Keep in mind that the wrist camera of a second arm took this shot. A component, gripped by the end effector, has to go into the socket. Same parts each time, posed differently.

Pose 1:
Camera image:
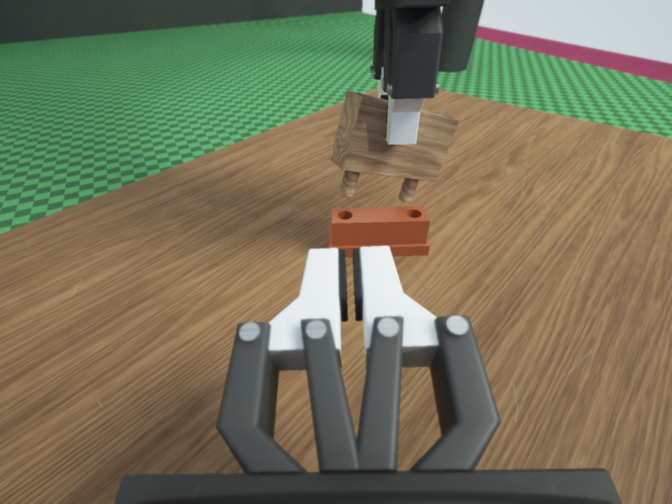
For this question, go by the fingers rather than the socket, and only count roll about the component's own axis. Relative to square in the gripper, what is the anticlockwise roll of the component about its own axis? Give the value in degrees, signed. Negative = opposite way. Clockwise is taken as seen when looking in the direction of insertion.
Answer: 22
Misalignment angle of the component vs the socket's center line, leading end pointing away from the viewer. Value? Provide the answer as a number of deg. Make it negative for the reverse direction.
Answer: -14
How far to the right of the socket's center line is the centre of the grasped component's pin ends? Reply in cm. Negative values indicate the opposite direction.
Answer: -0.2
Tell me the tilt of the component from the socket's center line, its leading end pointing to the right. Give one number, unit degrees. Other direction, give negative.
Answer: -13
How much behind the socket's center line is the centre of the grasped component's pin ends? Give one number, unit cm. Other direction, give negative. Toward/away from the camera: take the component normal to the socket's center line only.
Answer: 0.2
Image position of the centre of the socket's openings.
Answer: (379, 214)
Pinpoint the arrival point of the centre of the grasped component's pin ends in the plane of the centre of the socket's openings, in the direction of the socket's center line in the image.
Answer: (375, 212)
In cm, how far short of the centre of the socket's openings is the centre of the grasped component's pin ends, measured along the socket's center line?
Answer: 1.0 cm

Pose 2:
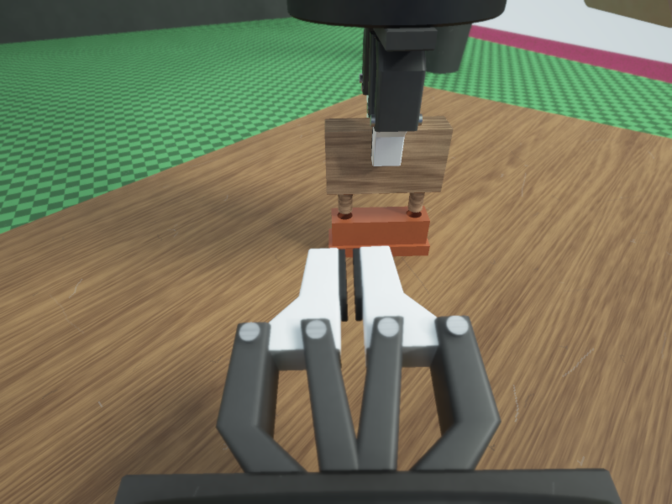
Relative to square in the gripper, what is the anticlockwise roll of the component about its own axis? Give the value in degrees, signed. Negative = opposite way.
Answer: 0
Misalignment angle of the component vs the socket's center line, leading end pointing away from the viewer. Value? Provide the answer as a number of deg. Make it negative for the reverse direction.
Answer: 0
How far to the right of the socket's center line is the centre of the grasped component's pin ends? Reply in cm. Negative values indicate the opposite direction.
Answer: 0.0
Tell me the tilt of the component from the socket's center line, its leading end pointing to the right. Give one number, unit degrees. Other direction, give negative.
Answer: 0
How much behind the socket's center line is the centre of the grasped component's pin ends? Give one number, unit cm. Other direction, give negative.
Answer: 0.0
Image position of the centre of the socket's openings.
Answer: (379, 214)
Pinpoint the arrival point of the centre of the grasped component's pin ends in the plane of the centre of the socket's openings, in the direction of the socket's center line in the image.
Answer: (379, 214)
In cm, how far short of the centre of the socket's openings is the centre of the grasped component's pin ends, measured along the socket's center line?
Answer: 0.3 cm

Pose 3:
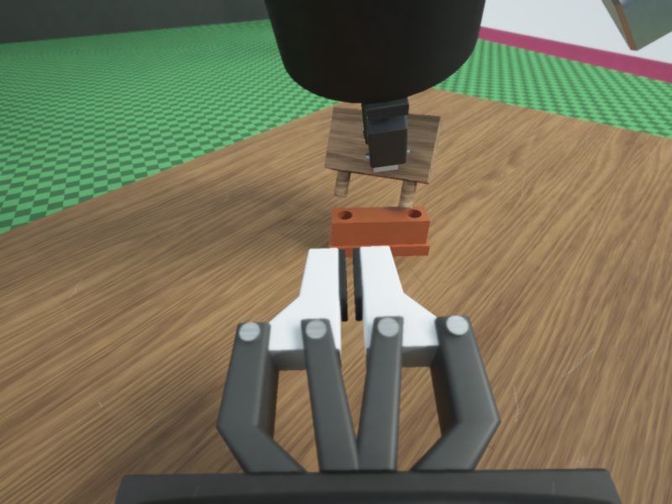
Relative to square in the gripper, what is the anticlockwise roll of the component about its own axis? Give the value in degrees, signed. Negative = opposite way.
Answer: -36
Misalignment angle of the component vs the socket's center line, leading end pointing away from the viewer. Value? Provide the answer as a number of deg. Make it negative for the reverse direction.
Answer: -31
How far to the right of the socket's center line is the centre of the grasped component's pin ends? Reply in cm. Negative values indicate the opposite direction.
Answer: -0.5
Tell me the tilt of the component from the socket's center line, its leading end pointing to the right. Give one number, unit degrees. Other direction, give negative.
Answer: -6
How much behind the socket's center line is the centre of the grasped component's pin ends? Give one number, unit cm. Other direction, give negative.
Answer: 0.9
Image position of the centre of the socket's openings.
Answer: (379, 214)
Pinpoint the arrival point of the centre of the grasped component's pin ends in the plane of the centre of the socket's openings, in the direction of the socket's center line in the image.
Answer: (371, 205)
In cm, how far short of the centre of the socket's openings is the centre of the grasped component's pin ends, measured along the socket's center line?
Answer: 0.2 cm

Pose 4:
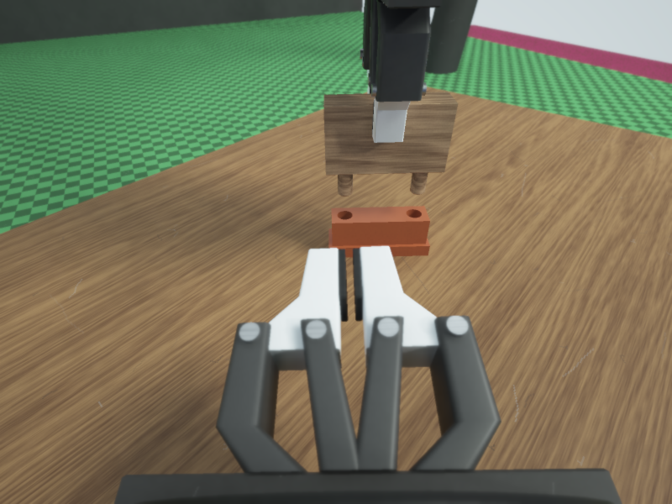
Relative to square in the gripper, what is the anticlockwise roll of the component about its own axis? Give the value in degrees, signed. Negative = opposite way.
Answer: 0
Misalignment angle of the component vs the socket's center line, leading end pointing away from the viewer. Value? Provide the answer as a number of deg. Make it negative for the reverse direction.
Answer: 0
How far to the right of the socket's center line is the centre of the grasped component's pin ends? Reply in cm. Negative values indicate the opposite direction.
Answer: 0.0
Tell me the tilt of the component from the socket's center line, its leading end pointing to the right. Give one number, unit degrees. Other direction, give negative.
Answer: 0
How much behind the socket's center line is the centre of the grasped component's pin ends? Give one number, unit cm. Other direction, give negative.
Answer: 0.0
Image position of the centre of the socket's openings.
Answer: (379, 214)
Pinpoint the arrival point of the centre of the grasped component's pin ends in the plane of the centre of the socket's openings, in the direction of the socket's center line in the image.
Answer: (379, 214)
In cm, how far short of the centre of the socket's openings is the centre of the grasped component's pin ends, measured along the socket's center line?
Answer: 1.4 cm
